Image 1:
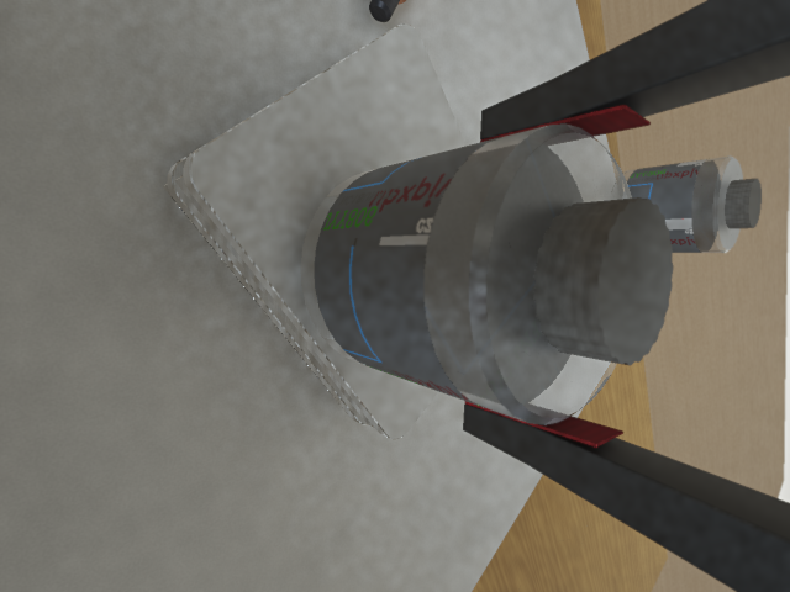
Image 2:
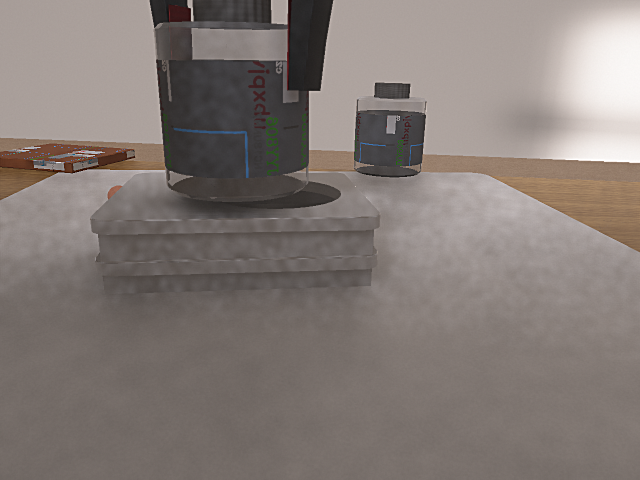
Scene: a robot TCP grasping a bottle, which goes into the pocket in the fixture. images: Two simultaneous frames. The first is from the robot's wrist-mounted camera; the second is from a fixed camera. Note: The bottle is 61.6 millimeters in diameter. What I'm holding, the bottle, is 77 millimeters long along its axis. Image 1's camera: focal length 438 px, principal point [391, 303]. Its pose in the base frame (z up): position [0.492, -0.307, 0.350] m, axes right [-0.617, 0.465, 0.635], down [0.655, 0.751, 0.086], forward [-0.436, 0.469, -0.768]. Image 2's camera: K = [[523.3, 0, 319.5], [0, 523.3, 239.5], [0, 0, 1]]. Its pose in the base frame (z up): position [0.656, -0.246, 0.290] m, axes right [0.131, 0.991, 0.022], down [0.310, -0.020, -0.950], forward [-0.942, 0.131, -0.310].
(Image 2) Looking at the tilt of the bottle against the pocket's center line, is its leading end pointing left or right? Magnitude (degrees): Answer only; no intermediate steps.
Right, 1°
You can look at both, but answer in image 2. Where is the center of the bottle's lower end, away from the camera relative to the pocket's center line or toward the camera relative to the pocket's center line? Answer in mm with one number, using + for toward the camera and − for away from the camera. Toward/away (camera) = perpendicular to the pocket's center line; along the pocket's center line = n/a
15
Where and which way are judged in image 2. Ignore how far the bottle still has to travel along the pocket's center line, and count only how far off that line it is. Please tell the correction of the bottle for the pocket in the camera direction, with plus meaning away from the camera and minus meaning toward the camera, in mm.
+15 mm
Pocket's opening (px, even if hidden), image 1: [420, 280]
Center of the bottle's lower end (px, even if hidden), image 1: [385, 269]
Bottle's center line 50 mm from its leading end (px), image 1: [515, 276]
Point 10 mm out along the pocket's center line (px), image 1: [440, 281]
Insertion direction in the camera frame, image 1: [-0.63, -0.09, 0.77]
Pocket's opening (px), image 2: [275, 192]
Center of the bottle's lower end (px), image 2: [239, 184]
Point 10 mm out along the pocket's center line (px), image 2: [275, 171]
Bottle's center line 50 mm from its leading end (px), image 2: [234, 66]
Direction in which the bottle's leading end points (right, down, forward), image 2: [-0.01, 0.94, 0.33]
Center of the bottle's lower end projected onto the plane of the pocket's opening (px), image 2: [239, 199]
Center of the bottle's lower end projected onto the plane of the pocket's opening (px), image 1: [372, 269]
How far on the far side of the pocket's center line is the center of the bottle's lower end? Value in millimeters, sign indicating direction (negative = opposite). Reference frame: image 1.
-22
